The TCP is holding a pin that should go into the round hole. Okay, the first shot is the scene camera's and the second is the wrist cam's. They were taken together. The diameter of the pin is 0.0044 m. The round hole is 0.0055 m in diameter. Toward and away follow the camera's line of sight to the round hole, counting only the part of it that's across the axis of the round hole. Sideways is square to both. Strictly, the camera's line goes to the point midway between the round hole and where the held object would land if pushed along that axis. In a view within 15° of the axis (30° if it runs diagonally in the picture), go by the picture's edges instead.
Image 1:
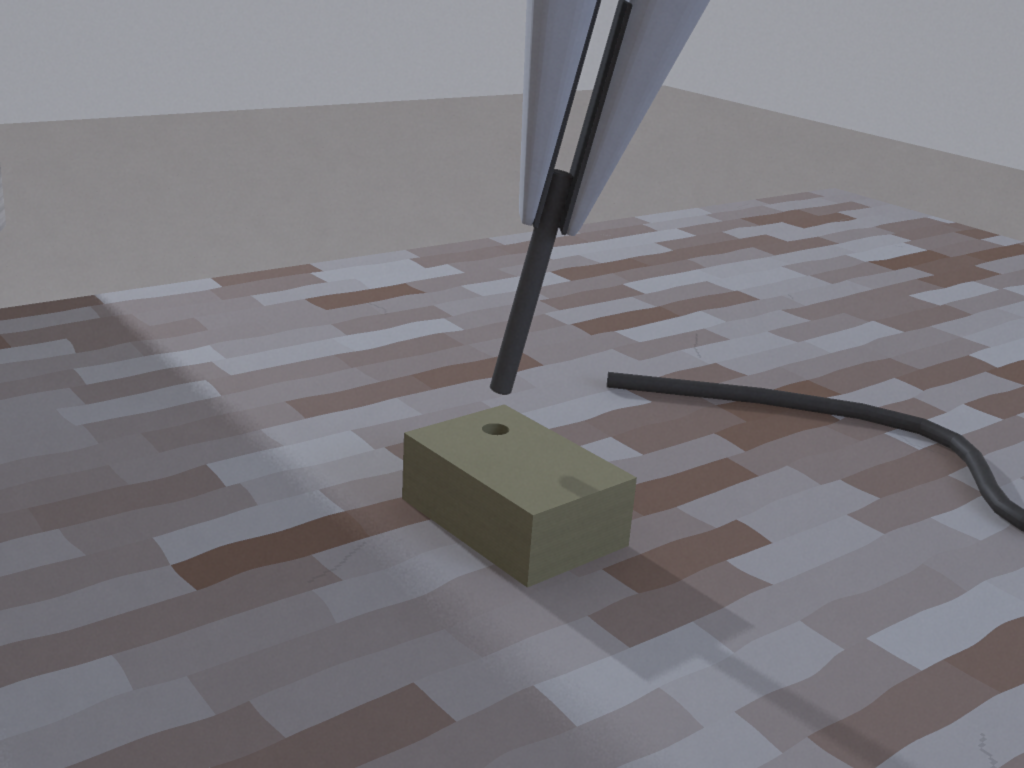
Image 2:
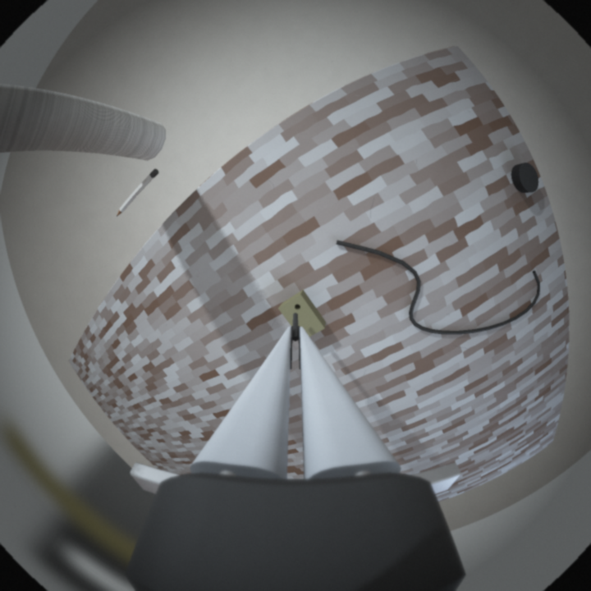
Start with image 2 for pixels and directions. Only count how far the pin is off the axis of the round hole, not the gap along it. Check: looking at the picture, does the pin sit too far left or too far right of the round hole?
Too far right
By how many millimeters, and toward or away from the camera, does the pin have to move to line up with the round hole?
3.3 mm toward the camera.
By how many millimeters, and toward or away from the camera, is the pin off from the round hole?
3.3 mm away from the camera.
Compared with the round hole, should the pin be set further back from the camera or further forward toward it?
Further forward
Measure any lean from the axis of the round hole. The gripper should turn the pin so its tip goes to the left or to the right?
So the tip goes to the right.
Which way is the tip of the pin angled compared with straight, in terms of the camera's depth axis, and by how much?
Away from the camera, 5°
